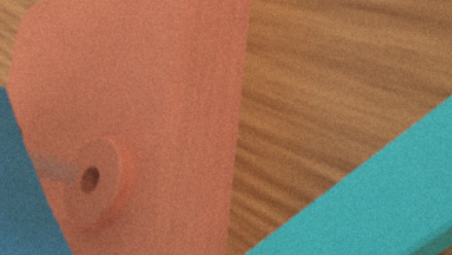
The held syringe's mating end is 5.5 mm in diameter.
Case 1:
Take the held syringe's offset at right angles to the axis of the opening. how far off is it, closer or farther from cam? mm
farther, 2.9 mm
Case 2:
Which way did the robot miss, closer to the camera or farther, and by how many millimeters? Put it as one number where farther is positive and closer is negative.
+2.9 mm
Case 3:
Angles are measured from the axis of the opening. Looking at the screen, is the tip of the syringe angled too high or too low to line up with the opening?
Too high
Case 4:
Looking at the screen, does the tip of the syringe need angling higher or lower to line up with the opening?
Lower
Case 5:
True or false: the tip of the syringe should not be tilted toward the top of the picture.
True
